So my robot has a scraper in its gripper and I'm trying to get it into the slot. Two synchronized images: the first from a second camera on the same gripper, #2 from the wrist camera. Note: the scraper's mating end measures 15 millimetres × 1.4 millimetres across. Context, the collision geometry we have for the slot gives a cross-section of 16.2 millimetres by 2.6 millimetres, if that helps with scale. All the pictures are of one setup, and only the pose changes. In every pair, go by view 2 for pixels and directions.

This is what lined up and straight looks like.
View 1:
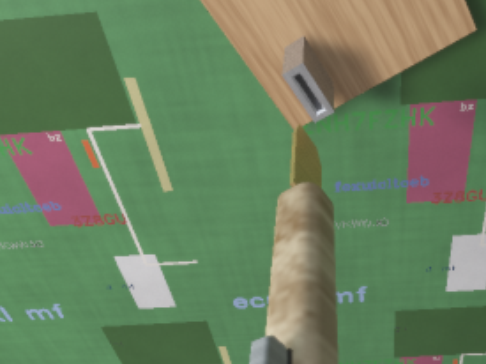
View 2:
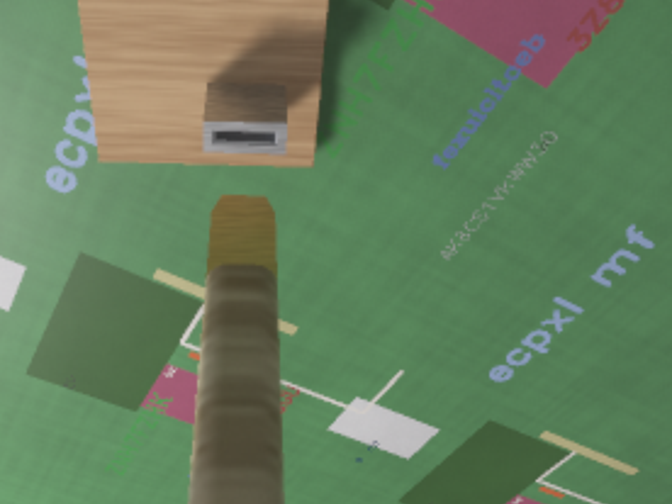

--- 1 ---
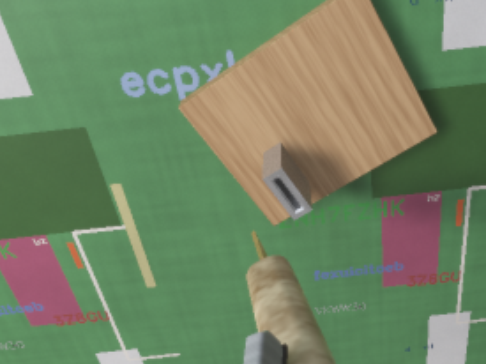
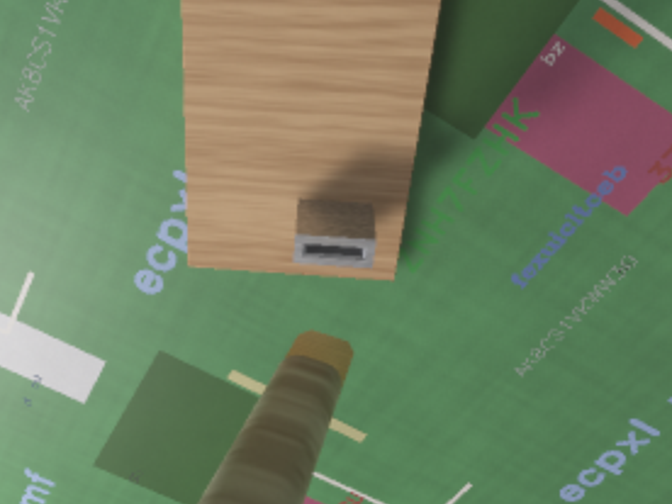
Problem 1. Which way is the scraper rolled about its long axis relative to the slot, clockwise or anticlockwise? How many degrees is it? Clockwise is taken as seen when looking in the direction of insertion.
10° clockwise
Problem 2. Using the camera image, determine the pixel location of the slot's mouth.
[334, 251]

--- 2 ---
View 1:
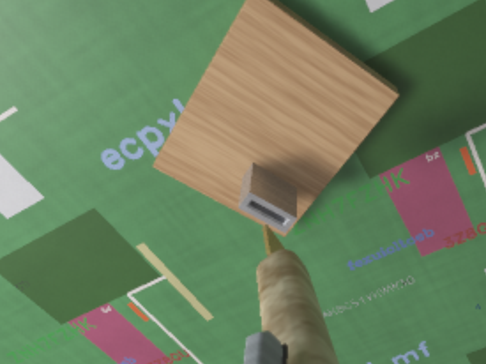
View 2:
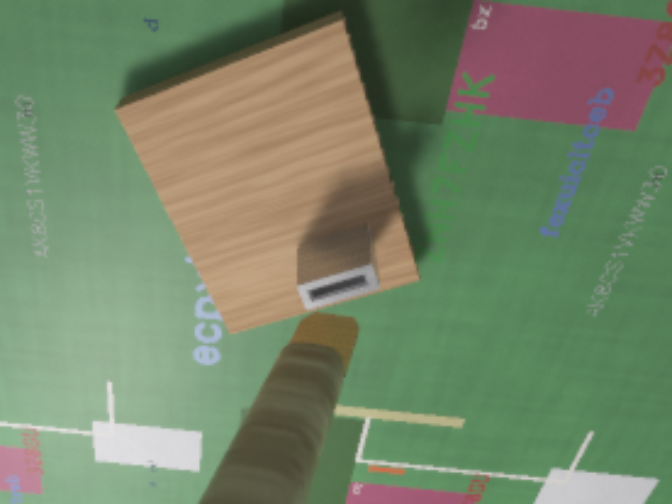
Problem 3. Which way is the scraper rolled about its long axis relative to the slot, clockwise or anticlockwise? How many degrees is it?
23° clockwise
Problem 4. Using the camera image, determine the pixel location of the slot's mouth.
[338, 287]
